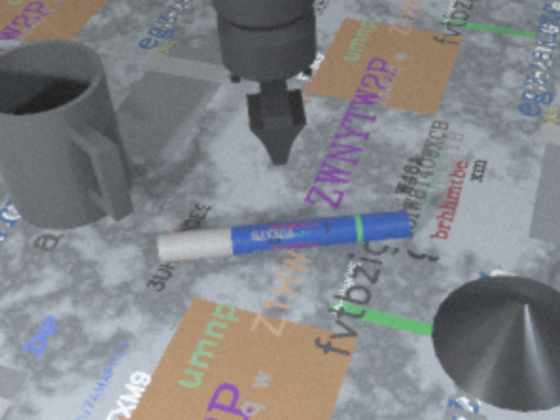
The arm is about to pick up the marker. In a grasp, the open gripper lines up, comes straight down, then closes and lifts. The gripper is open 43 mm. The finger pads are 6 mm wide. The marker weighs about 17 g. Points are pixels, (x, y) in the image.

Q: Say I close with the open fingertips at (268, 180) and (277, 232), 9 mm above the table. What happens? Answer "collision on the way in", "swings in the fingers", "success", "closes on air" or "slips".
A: collision on the way in
